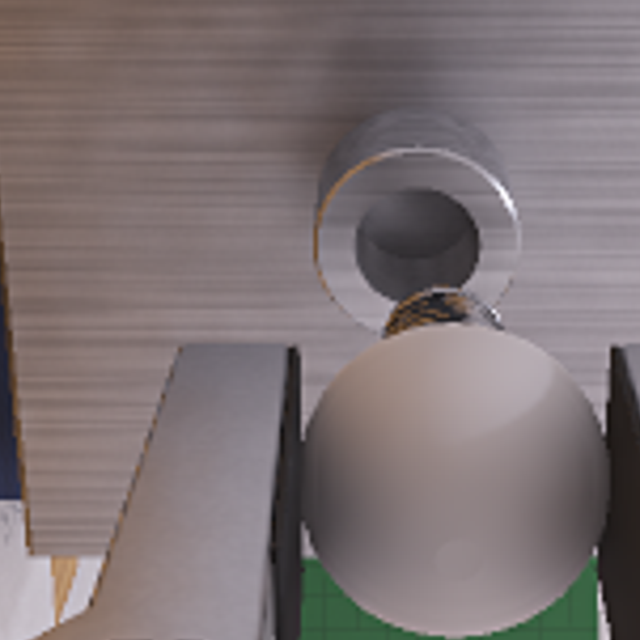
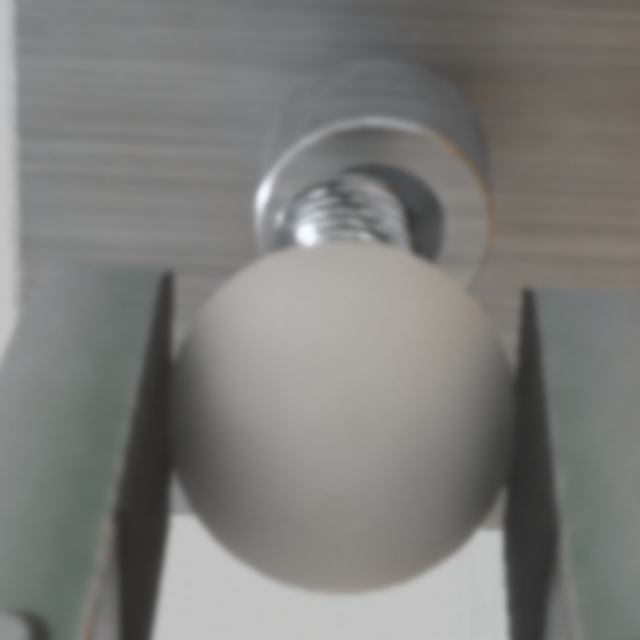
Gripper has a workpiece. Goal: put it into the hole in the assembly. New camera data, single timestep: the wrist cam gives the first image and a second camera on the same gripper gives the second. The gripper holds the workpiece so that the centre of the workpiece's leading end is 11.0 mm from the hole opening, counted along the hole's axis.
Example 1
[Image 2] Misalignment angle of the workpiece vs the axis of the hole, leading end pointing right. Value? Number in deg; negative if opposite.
-0.3
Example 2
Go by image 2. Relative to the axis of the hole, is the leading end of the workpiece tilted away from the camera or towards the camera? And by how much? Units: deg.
towards, 0.9°
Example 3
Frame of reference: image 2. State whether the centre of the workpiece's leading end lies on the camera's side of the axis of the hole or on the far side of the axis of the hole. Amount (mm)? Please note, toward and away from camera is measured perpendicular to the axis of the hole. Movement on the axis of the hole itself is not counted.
camera's side, 5.1 mm
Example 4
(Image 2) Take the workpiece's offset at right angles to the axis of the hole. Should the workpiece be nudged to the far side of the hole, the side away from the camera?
Yes
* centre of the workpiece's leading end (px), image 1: [443, 341]
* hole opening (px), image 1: [417, 247]
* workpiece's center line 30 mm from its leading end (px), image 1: [454, 498]
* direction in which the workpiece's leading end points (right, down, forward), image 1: [0.01, -0.41, 0.91]
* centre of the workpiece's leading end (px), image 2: [347, 234]
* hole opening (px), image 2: [374, 228]
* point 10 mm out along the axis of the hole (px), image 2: [373, 284]
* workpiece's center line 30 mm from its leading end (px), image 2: [340, 441]
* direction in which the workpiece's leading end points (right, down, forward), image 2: [0.04, -0.46, 0.89]
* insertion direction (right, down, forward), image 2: [0.04, -0.45, 0.89]
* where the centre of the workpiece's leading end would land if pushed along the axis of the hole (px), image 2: [349, 174]
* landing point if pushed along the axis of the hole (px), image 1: [440, 294]
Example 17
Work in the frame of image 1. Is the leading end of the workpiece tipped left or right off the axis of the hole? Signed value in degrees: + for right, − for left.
0.2
